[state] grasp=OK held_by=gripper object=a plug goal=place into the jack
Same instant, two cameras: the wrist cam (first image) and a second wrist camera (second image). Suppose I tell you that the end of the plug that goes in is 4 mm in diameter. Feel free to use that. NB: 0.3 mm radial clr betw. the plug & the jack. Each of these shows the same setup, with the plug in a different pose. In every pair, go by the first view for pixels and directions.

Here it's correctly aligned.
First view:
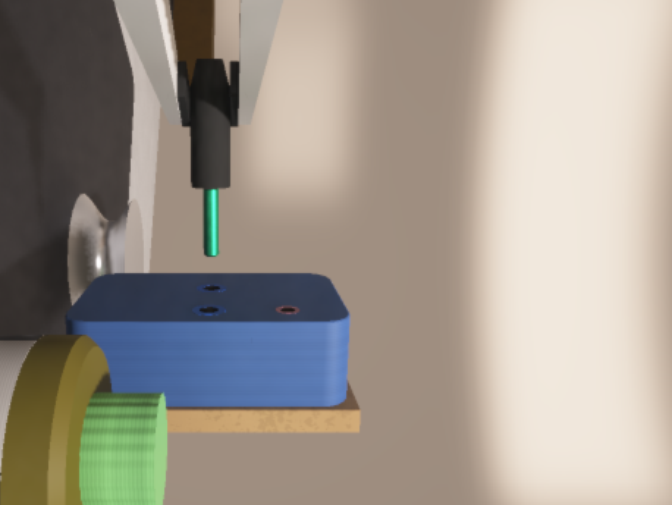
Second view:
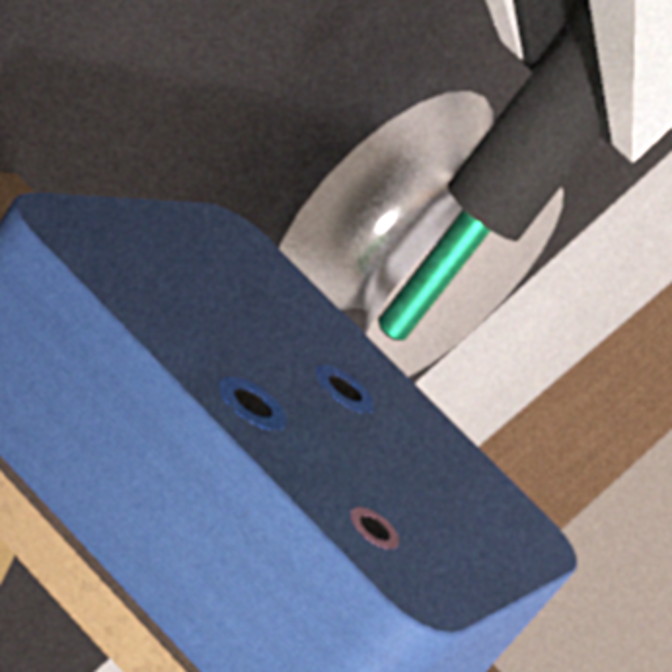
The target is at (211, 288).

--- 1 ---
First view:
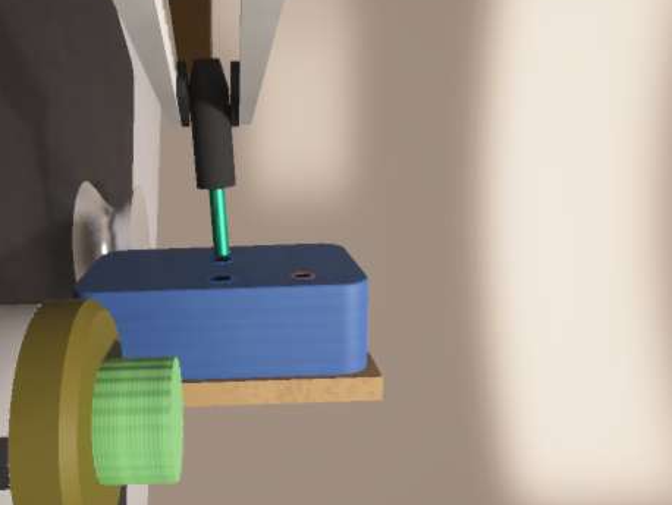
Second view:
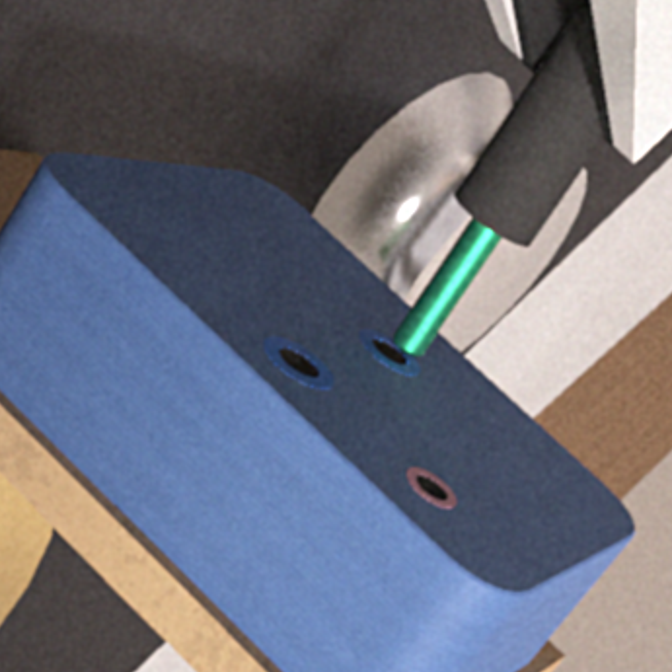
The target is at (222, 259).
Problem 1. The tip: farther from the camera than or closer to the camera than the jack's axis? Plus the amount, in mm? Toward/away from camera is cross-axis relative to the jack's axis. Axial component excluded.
Farther, 3.6 mm

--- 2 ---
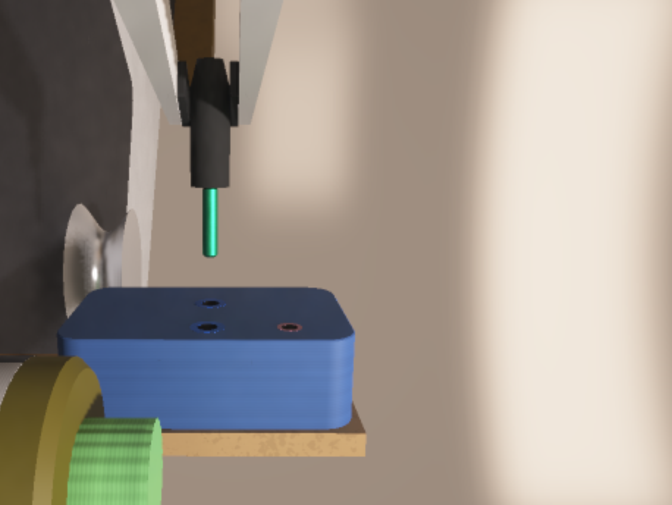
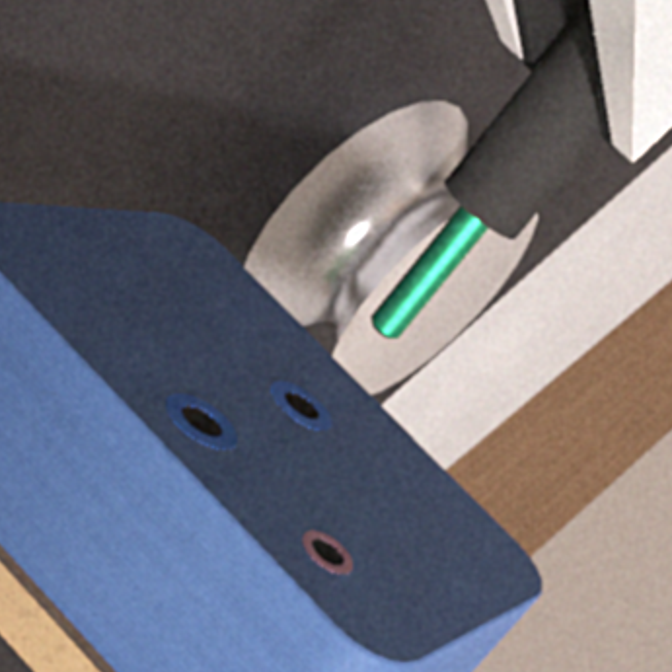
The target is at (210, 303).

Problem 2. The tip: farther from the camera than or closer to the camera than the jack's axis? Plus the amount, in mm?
Farther, 5.4 mm

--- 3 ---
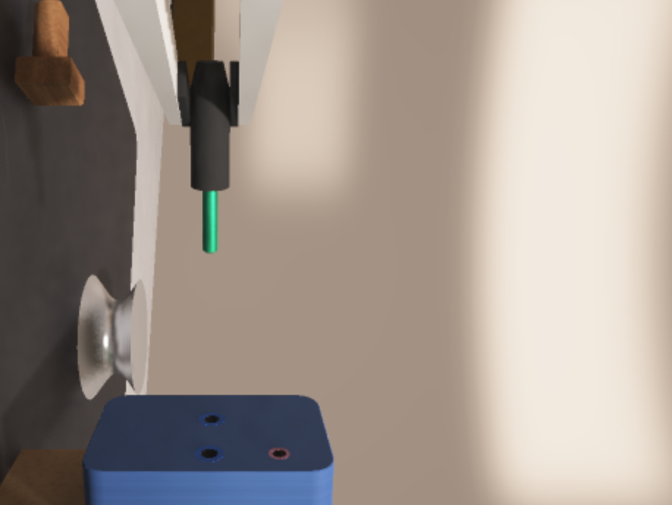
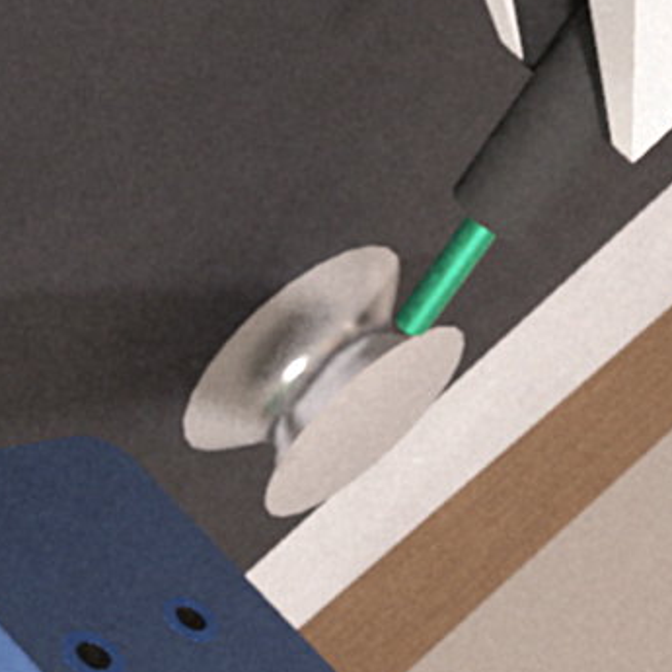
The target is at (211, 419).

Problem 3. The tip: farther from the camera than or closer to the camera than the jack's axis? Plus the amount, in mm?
Closer, 3.3 mm

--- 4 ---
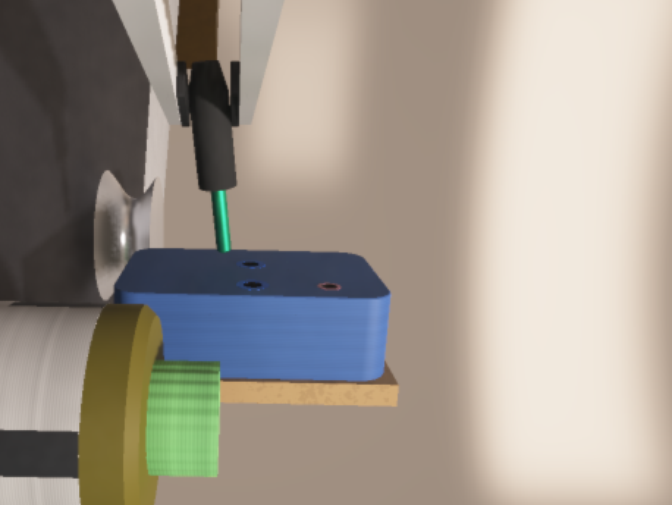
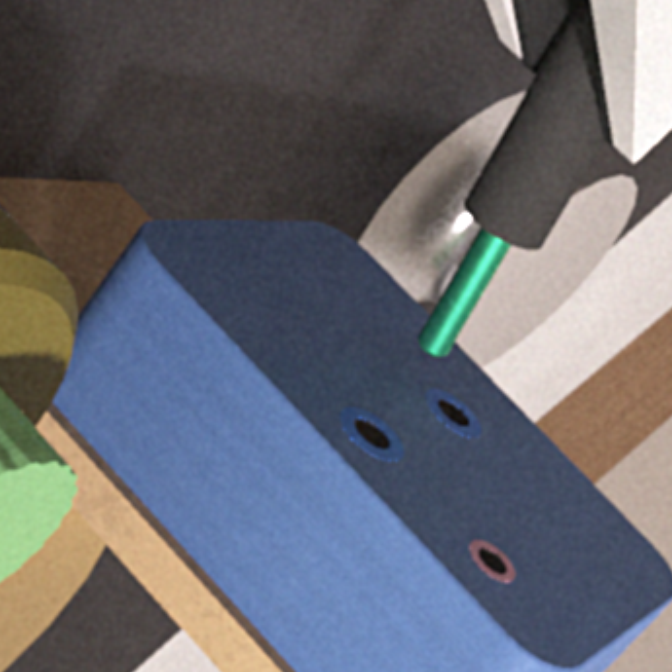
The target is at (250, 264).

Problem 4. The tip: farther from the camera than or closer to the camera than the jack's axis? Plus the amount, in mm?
Farther, 0.2 mm
